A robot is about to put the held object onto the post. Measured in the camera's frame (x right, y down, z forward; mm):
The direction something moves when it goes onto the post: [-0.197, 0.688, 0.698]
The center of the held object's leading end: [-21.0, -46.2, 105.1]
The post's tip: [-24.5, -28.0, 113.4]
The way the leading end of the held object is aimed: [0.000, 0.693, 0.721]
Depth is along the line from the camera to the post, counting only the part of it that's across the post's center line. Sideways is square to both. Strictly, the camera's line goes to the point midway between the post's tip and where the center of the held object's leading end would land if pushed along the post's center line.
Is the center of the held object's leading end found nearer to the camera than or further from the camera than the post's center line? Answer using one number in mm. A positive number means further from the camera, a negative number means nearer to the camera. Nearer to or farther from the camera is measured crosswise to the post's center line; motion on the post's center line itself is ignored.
7.1

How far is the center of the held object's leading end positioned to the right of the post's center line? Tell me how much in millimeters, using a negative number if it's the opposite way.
0.6

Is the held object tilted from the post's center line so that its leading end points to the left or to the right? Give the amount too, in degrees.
Right, 11°
